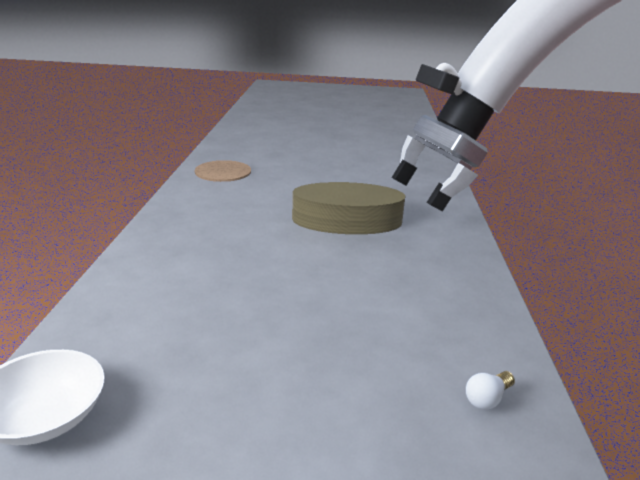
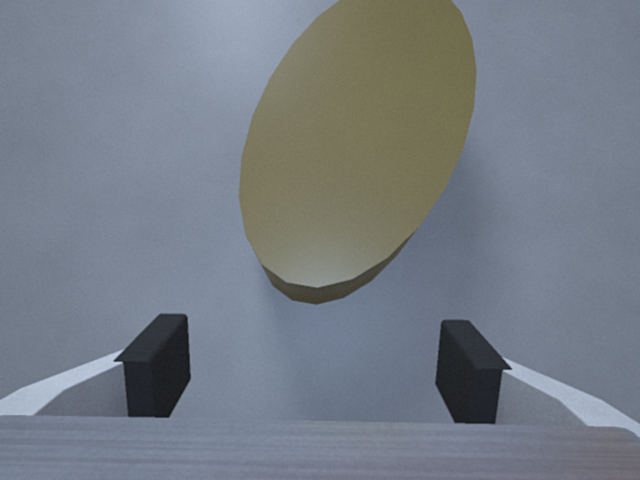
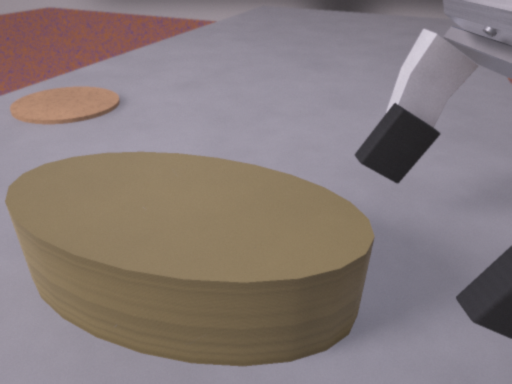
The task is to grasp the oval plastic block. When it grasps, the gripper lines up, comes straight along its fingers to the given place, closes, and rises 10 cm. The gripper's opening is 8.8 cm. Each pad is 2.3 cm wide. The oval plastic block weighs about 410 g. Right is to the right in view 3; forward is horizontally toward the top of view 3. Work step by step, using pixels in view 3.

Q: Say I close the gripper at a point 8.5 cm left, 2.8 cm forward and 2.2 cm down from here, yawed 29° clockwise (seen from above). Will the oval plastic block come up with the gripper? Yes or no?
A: Open fingertips: [167, 285] and [252, 185]
Their height above the table: 1.6 cm
Way in: a finger hits the oval plastic block at [221, 270].
Answer: No
